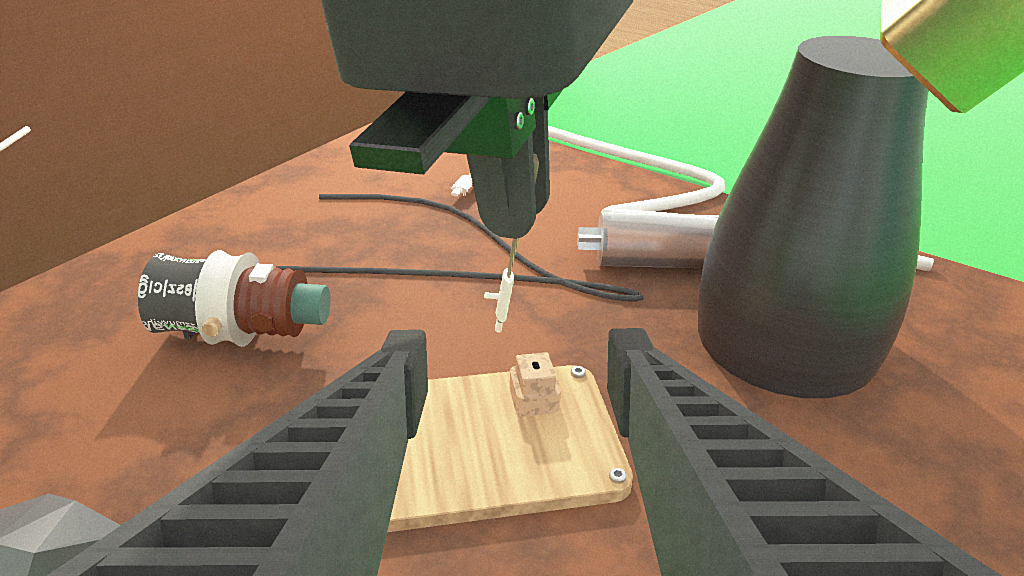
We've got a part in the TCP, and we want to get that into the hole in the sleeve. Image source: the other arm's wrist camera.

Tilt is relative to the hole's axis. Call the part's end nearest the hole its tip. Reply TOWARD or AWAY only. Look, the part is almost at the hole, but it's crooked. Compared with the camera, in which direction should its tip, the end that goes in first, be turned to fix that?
AWAY

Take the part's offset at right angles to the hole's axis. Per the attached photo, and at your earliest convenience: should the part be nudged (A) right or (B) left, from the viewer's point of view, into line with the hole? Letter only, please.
A

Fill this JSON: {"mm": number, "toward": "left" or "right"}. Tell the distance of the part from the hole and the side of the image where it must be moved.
{"mm": 12.9, "toward": "right"}

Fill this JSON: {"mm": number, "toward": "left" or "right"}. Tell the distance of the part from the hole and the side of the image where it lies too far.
{"mm": 12.9, "toward": "left"}

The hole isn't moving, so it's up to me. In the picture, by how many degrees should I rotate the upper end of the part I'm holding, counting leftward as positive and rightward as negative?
8°

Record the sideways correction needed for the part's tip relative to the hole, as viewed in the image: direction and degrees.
Right, 8°

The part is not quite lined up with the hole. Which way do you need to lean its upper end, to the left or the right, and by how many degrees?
To the left, 8°

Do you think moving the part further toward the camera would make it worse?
Yes

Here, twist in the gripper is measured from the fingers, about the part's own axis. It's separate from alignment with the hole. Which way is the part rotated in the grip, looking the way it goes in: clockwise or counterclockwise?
counterclockwise

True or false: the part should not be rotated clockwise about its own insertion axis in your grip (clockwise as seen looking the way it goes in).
False

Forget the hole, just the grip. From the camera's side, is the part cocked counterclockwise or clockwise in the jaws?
counterclockwise
